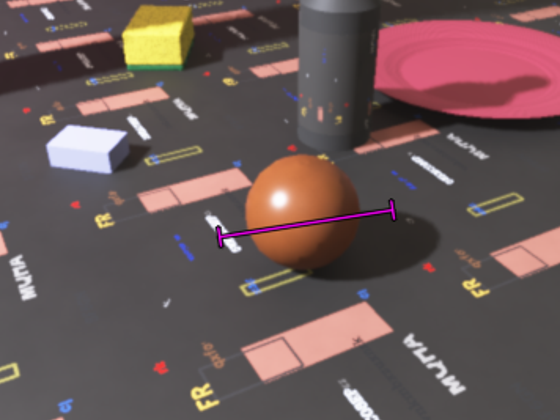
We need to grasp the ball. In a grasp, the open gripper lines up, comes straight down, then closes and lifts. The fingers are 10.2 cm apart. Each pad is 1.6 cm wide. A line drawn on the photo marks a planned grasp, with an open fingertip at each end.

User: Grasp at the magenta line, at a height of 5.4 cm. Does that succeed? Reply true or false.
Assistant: false
